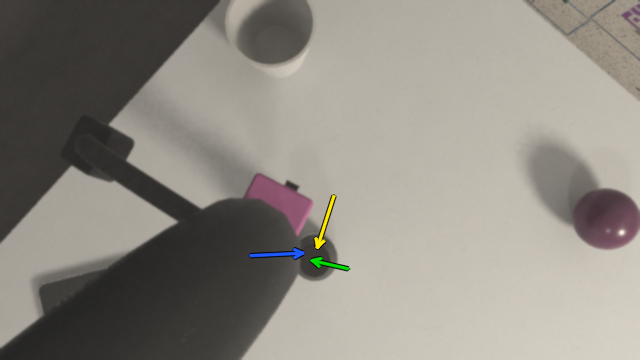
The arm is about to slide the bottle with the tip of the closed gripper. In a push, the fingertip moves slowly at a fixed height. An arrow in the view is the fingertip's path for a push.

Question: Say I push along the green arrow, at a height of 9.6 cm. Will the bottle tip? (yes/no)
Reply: yes
